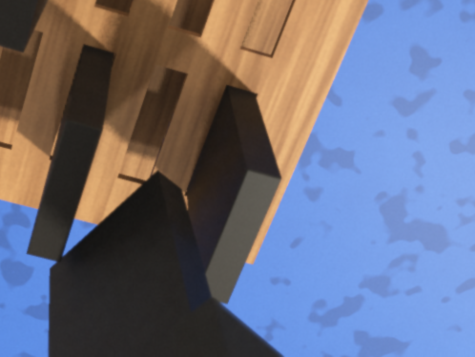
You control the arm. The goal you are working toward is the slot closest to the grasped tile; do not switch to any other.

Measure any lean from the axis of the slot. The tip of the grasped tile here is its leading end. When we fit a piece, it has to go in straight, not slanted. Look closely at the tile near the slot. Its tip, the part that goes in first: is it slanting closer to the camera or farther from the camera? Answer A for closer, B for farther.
A
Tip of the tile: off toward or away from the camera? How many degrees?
Toward, 2°
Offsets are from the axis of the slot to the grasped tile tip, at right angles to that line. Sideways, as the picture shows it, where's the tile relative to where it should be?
Too far left
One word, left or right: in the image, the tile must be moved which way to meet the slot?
right
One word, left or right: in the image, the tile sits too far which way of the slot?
left
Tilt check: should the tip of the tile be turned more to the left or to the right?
right
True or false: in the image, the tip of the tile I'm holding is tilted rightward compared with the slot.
False
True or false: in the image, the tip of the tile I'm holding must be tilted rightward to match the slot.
True
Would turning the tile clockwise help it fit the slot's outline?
No.
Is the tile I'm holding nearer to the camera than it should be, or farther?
It's farther than it should be.
